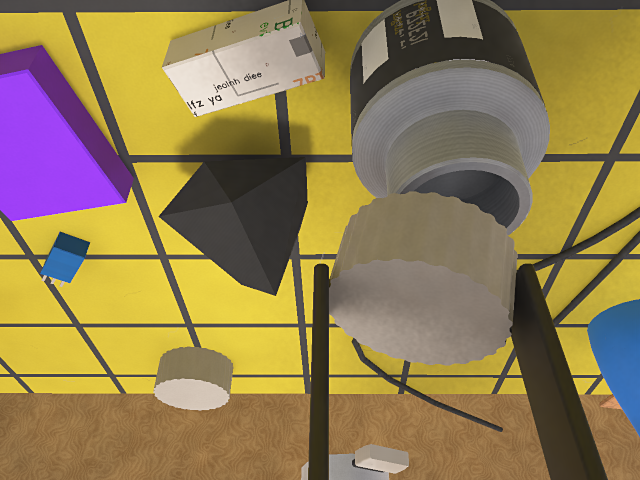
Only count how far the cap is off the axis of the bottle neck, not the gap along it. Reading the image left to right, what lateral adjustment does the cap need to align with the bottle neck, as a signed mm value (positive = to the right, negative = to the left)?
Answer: +8.4 mm
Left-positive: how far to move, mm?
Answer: -8.4 mm
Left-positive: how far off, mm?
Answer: 8.4 mm
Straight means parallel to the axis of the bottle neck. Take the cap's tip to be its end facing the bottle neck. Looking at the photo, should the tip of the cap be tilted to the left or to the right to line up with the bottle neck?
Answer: To the left.
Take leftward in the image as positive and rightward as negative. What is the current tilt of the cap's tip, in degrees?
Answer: -13.7°
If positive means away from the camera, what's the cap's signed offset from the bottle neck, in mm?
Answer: +2.7 mm
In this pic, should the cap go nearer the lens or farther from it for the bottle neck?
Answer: Nearer
